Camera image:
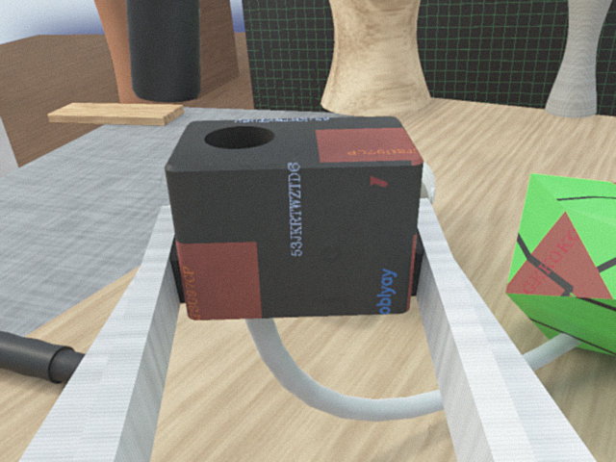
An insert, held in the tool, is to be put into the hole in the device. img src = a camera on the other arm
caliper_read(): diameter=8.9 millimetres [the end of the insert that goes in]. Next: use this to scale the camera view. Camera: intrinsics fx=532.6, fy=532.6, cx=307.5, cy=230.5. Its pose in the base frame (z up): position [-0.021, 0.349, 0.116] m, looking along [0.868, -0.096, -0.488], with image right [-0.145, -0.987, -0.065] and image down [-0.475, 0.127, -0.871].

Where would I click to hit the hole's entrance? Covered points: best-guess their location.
(239, 136)
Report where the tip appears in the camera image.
(167, 95)
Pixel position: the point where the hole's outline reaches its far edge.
(236, 126)
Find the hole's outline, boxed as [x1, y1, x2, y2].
[204, 125, 274, 149]
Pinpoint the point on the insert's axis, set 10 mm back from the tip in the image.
(163, 14)
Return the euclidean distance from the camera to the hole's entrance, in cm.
7.8 cm
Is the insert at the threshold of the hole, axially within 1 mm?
no
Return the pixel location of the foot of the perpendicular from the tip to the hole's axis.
(235, 89)
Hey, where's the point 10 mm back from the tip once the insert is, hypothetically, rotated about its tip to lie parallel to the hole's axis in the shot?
(155, 14)
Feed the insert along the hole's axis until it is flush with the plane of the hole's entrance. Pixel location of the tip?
(174, 144)
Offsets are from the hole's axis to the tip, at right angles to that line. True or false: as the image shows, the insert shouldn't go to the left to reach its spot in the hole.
True
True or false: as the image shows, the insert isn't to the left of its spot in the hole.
False
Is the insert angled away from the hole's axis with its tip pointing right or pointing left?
left
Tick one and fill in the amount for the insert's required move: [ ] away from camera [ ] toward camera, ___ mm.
Away from camera, 1 mm
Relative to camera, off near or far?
Near
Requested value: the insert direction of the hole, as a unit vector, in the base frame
[0.00, 0.05, -1.00]
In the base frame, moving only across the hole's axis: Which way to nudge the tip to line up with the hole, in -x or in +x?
+x
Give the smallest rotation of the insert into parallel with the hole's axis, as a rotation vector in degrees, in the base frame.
[-5, -2, 0]
